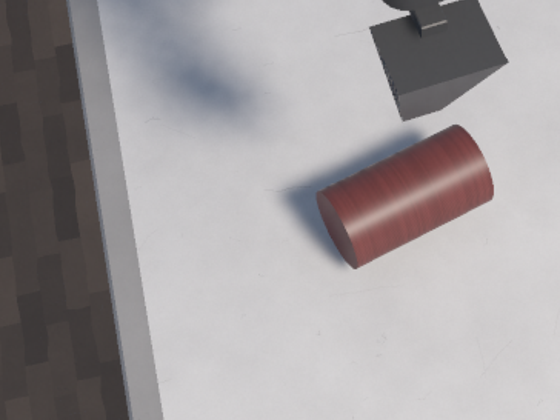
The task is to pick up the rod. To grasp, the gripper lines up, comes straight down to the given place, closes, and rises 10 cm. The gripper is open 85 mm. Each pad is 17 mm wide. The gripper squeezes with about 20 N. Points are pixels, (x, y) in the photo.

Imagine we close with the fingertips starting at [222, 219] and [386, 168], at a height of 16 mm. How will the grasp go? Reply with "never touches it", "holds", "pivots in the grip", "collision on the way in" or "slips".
collision on the way in
